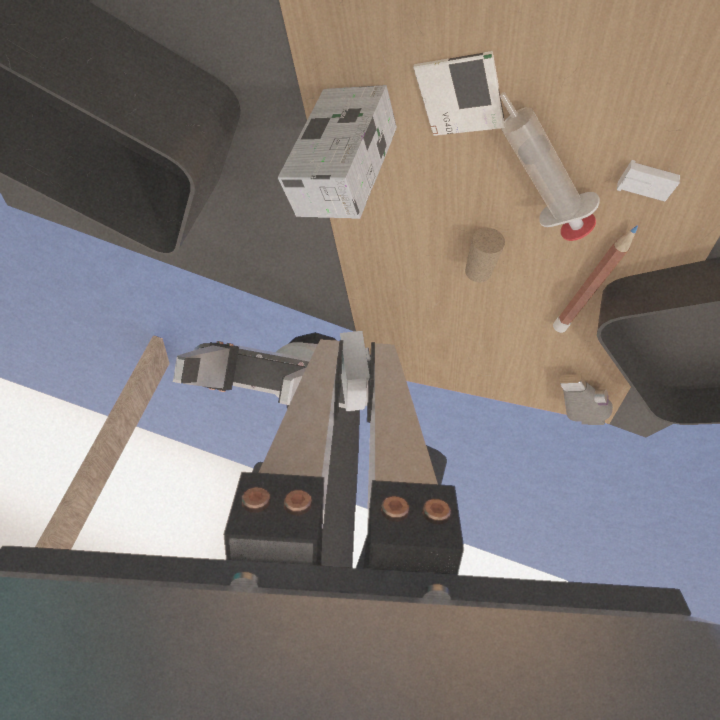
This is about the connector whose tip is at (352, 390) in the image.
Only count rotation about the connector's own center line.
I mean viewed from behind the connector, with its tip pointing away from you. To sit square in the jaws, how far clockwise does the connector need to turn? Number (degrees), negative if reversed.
11.2

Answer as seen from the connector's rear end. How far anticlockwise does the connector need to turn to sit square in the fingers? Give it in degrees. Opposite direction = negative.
-11.2

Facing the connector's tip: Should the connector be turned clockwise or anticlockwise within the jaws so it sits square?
anticlockwise

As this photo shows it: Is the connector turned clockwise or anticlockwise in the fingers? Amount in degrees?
anticlockwise, 11.2°

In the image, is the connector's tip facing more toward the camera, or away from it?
away
